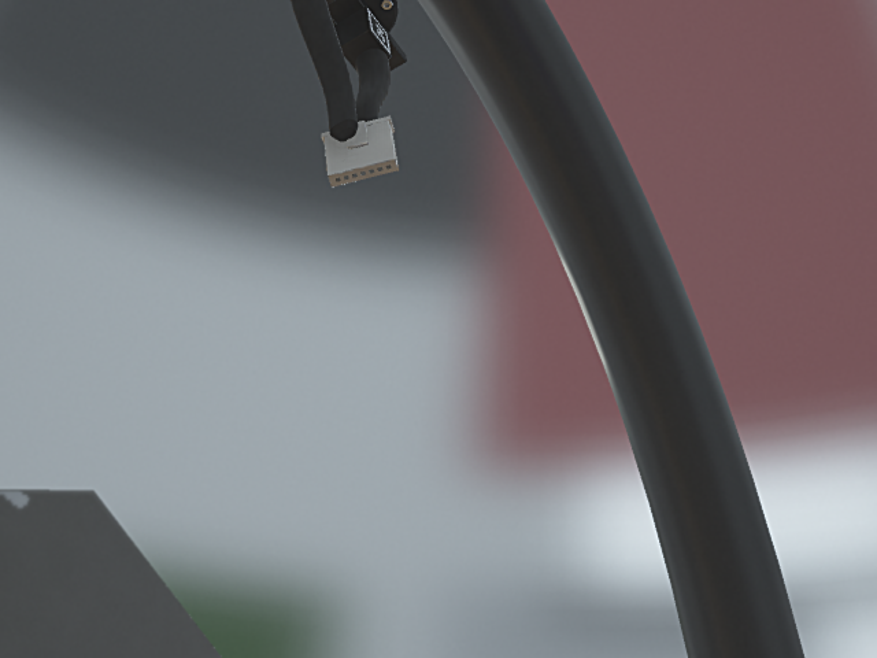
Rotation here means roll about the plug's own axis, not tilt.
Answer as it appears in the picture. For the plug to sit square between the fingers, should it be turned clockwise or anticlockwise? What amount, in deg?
Anticlockwise, 18.8°
